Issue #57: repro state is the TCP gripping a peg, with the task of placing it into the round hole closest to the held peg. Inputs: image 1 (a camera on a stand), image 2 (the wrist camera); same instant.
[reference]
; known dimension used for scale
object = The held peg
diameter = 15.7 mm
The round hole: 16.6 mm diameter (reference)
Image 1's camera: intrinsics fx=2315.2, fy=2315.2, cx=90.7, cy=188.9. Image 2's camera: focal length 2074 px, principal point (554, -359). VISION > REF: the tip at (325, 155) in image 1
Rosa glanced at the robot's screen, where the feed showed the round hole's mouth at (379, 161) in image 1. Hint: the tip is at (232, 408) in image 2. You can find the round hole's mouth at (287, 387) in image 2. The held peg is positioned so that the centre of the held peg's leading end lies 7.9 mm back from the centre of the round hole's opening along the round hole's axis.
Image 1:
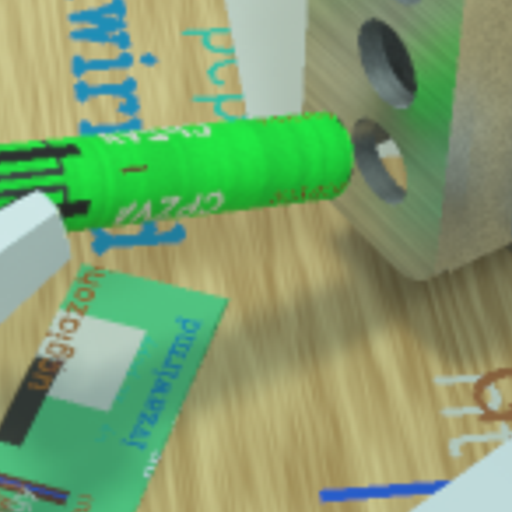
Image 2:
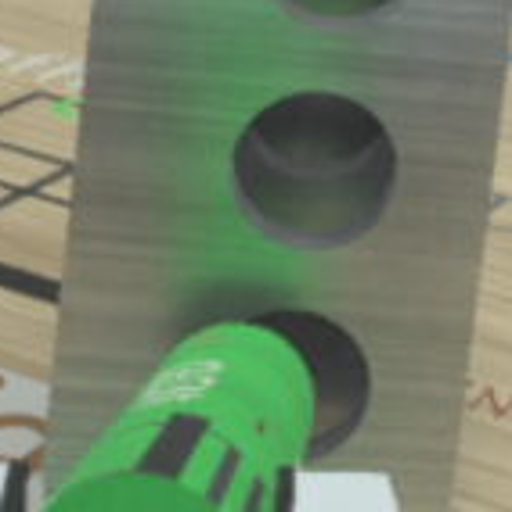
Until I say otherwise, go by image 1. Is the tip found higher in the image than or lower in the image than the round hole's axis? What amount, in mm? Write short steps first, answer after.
Tip at (325, 155), round hole at (379, 161)
Gap along the axis ≈ 7.9 mm
Pushed straight in, it lands at (362, 138)
Its miss has a component of 27.5 px toward the top of the picture
Scale that way ≈ 5.63 px/mm
Offset = 27.5 / 5.63 = 4.9 mm
Answer: Higher, 4.9 mm

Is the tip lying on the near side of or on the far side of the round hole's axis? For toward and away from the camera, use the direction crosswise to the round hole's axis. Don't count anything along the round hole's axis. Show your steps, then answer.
Image 1: tip at (325, 155), round hole at (379, 161)
Image 2: tip at (232, 408), round hole at (287, 387)
Let g be the gap along the axis, d the offset away from image 1's camera, and s the offset downward in image 1
s ≈ -4.9 mm
In image 1 it looks 8.1 mm out along the axis: 0.88 g + 0.47 d = 8.1
In image 2 it looks -5.1 mm across the axis (right is positive): -0.67 d + 0.74 s = -5.1
Solving: g = 8.0 mm, d = 2.2 mm
Answer: Far side

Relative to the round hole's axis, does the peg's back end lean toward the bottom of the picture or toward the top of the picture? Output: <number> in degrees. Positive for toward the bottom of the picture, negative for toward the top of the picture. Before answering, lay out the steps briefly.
Tip at (325, 155)
50 mm back along its center line: (85, 182)
If it were straight, that would be at (84, 264)
The difference has a component of 72.5 px toward the top of the picture
At about 5.97 px/mm, that's 72.5 / 5.97 = 12.1 mm
Its back end leans asin(12.1 / 50) = 14° that way, so its tip points toward the bottom of the picture
Answer: -14

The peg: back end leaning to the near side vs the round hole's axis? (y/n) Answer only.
Yes
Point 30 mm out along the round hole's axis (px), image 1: (238, 225)
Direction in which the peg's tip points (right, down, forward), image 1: [0.85, -0.10, 0.52]
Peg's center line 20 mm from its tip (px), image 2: (213, 444)
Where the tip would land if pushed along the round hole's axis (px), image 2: (237, 370)

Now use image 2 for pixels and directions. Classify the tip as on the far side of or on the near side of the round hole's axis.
Near side
